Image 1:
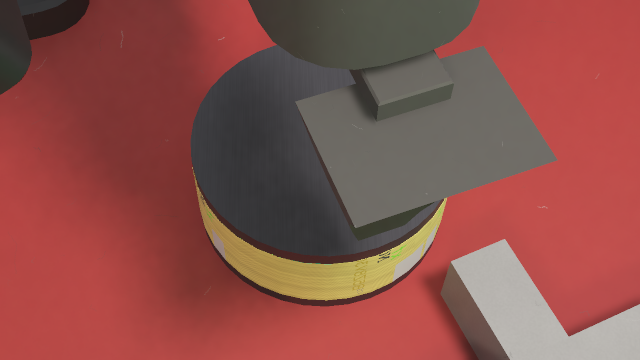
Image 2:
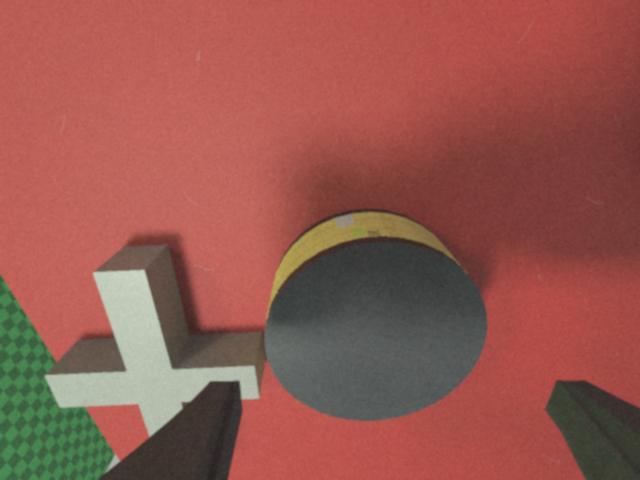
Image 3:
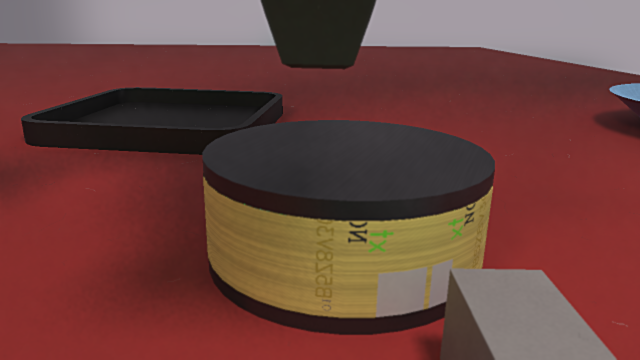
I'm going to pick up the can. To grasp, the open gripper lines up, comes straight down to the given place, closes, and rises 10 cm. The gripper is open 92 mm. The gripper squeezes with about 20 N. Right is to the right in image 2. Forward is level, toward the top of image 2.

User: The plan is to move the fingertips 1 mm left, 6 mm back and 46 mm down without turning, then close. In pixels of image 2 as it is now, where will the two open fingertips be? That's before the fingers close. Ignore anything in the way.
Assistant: (260, 315) and (474, 316)

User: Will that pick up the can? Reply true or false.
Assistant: true

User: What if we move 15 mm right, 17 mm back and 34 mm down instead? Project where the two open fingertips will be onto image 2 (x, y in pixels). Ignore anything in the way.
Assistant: (297, 357) and (520, 357)
